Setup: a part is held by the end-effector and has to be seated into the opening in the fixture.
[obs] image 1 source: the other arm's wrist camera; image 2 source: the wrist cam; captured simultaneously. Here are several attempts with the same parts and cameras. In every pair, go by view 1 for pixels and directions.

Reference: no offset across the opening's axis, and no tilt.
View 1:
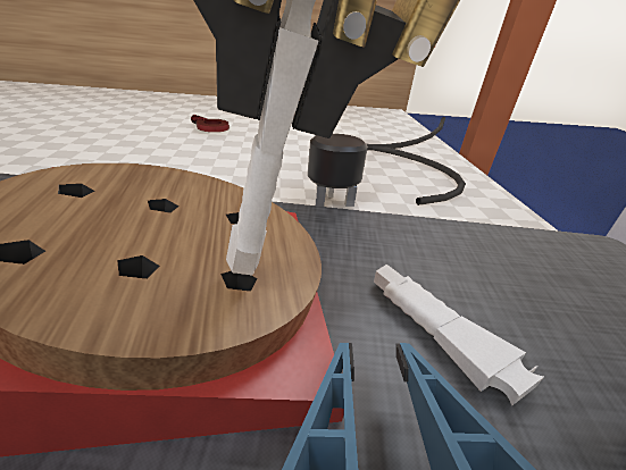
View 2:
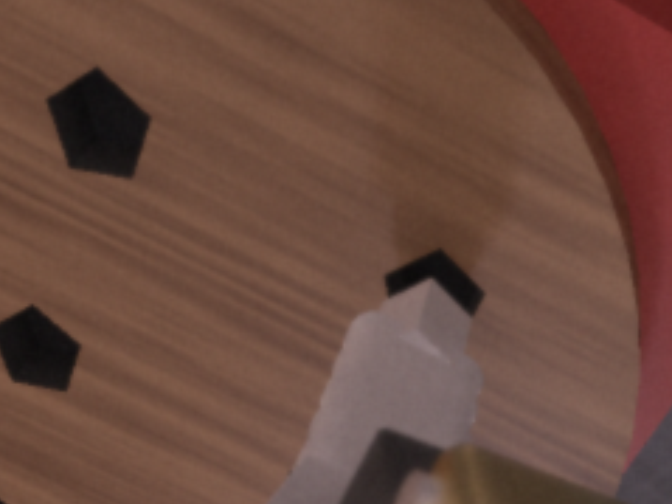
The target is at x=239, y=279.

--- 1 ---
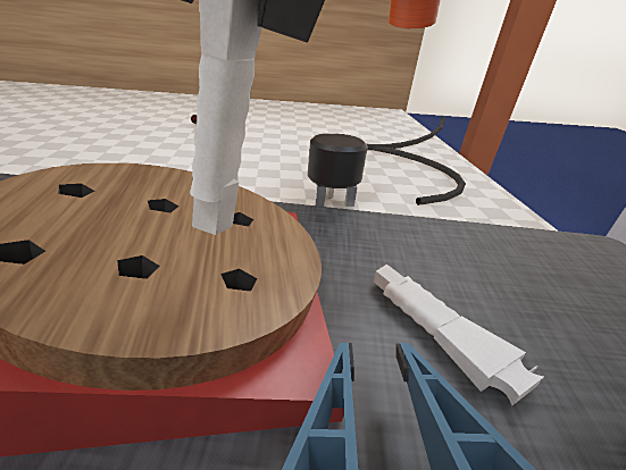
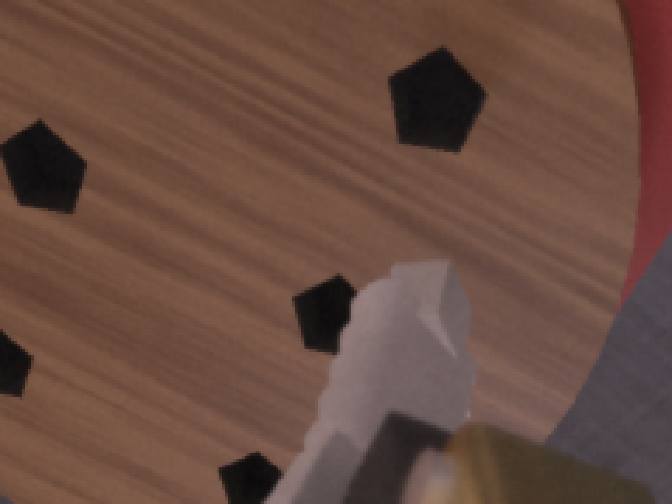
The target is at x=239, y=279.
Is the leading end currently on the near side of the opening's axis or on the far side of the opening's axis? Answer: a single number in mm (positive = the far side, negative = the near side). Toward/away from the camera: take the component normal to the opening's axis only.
-9
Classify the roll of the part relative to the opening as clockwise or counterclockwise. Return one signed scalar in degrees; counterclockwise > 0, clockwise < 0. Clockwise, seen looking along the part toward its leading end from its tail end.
-21
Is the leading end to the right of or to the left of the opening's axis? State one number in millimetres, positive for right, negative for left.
-11
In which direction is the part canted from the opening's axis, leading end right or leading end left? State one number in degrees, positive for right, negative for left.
1
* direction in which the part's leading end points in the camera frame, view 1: [-0.25, 0.79, 0.57]

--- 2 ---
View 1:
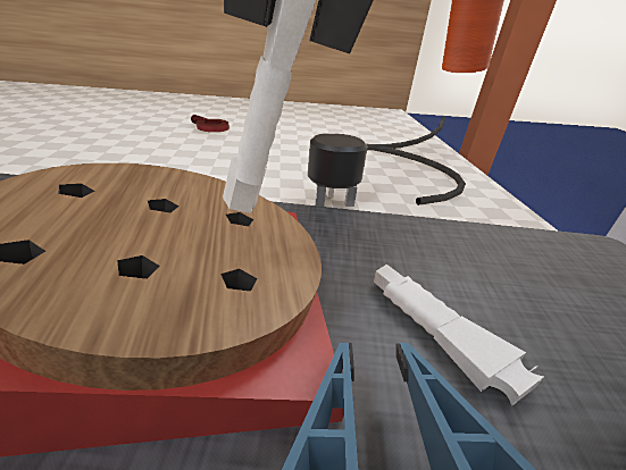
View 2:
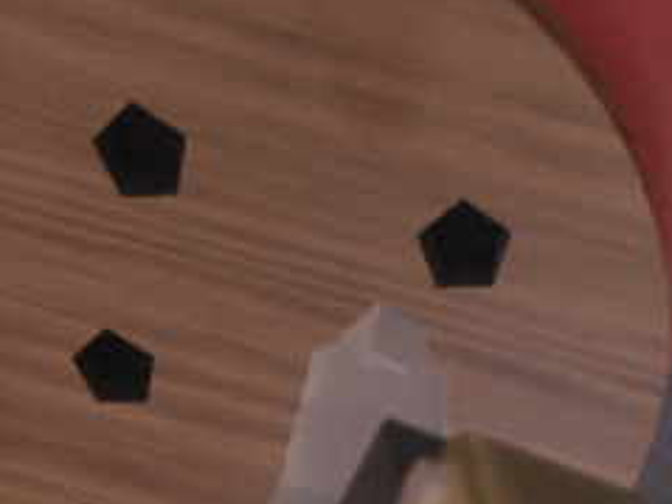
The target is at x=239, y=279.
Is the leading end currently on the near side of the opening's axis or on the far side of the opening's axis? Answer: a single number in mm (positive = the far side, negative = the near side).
7
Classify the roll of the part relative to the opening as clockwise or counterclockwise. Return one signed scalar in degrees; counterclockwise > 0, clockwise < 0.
2
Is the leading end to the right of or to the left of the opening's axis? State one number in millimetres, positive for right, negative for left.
-5
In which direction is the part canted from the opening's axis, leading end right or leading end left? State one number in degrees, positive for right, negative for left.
-3
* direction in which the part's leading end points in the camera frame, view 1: [-0.33, 0.79, 0.52]

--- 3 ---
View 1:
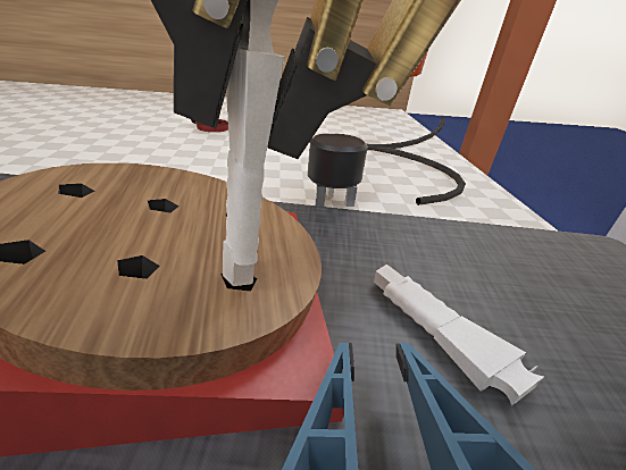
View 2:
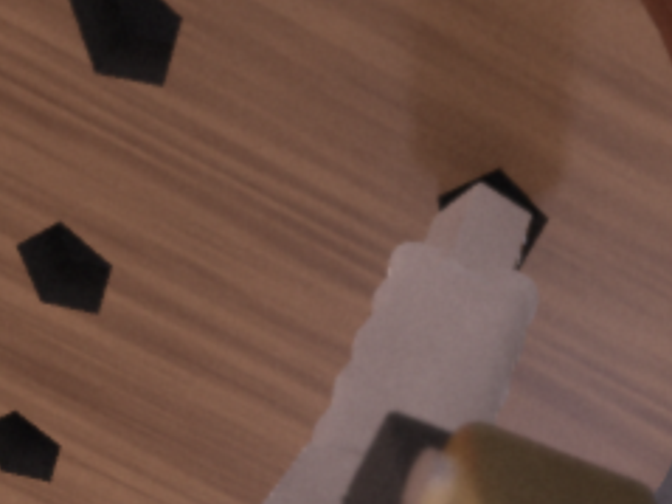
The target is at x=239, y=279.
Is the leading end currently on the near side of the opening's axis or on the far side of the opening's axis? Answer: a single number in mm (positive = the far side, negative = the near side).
0
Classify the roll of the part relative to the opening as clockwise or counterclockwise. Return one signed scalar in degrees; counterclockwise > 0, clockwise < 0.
14
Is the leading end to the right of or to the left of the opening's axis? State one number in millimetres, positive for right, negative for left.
0
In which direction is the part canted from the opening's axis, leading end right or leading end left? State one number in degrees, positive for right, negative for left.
7
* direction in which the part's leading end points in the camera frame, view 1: [-0.15, 0.81, 0.56]

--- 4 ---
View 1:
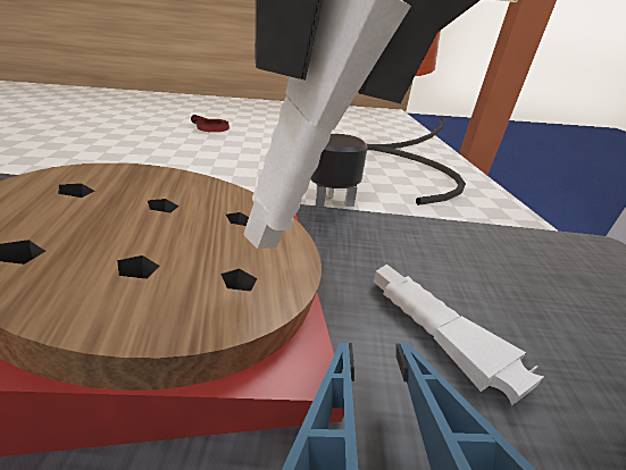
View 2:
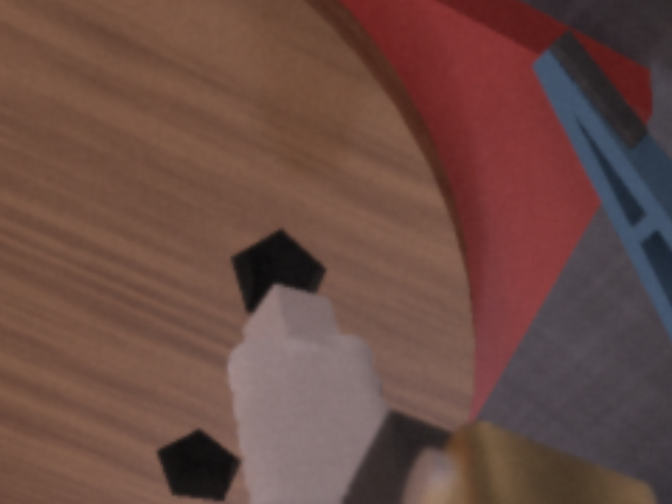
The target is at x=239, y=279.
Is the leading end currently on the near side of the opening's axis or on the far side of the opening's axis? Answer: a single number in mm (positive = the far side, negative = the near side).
-1
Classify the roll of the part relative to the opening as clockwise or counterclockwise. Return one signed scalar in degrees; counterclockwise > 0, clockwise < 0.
23
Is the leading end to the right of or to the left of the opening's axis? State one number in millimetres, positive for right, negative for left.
4
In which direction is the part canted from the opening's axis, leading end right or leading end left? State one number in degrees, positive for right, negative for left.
-5
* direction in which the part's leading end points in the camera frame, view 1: [-0.36, 0.67, 0.65]
